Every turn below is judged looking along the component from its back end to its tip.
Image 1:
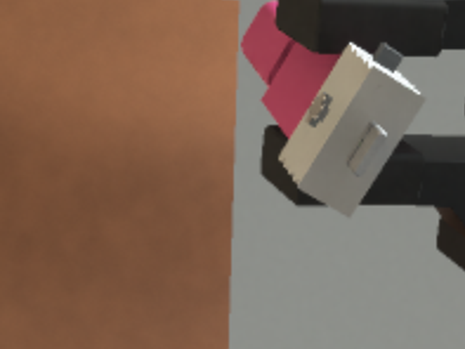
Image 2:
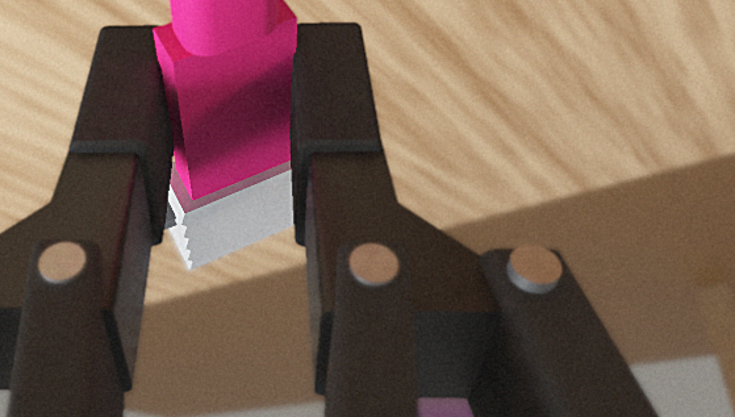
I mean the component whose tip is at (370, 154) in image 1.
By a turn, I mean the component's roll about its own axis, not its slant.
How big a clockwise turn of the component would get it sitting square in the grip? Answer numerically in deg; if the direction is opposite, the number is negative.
26

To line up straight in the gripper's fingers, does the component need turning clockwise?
Yes
